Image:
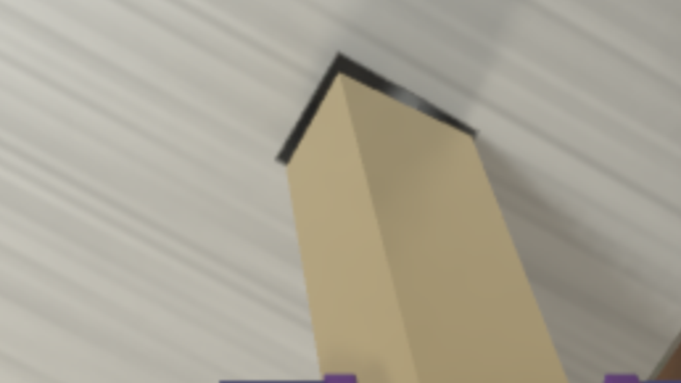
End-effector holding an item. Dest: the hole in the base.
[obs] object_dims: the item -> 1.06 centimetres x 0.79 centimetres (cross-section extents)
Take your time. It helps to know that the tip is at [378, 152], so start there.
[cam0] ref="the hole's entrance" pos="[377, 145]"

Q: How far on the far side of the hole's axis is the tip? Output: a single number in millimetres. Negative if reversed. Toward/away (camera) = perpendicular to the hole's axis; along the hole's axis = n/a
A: -0.2
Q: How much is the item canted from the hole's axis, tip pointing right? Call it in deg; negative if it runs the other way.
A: -1
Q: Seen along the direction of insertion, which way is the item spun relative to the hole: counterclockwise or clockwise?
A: It's spun counterclockwise.
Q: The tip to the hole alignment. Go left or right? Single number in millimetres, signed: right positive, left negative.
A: 0.0
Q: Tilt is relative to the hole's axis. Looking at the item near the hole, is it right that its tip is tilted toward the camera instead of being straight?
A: Yes
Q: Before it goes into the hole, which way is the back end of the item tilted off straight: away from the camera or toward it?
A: The back end is tilted 6° away from the camera.
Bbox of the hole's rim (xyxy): [277, 54, 477, 234]
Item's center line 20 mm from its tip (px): [411, 271]
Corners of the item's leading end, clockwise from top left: [338, 72], [471, 136], [416, 229], [285, 168]
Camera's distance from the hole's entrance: 14.9 cm
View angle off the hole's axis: 16°
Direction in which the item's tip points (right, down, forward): [-0.04, -0.47, 0.88]
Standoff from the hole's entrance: 2.6 mm
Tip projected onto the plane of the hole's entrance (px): [375, 143]
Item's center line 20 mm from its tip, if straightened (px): [399, 239]
